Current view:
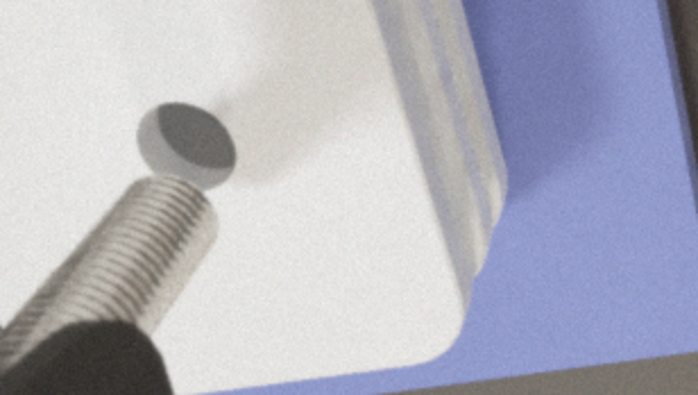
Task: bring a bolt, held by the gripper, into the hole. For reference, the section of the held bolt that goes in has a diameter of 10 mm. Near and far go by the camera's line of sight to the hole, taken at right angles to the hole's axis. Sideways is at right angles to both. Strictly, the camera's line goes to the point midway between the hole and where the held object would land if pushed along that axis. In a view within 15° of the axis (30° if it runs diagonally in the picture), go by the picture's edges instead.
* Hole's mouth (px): (186, 147)
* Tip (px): (170, 216)
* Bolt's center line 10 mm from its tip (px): (136, 260)
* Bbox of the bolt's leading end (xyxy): [120, 172, 220, 258]
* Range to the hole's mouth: 16.2 cm
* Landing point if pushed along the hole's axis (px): (205, 173)
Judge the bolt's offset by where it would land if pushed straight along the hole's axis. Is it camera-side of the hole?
No.
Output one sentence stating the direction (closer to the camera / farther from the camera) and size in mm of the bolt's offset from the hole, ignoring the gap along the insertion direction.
The bolt is 1.2 mm farther from the camera.
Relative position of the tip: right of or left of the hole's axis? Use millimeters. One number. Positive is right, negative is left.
3.1
